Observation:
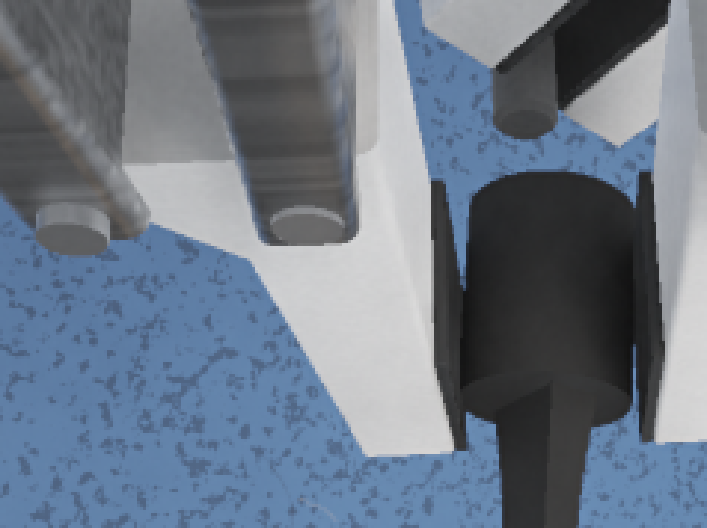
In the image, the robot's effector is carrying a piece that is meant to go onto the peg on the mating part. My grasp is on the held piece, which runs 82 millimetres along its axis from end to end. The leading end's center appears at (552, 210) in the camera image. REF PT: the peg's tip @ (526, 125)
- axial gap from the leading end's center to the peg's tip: 7.9 mm
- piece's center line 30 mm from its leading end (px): (541, 485)

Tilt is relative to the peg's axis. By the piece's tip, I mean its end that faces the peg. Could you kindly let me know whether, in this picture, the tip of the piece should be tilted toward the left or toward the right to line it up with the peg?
The tip should be tilted toward the left.

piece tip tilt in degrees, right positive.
5

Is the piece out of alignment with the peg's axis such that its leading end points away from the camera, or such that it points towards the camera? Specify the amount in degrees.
towards, 3°

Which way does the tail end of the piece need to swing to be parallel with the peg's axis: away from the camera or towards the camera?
towards
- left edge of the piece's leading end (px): (469, 208)
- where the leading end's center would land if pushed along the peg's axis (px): (549, 146)
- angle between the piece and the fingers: 91°
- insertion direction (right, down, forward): [-0.05, -0.93, 0.36]
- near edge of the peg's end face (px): (525, 109)

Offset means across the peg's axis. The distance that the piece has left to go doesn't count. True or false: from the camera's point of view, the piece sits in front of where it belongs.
False

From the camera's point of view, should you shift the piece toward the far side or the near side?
The near side

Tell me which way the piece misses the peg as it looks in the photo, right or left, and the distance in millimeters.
Right, 2.4 millimeters

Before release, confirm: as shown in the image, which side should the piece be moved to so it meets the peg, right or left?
Left
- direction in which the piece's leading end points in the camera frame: [0.03, -0.95, 0.30]
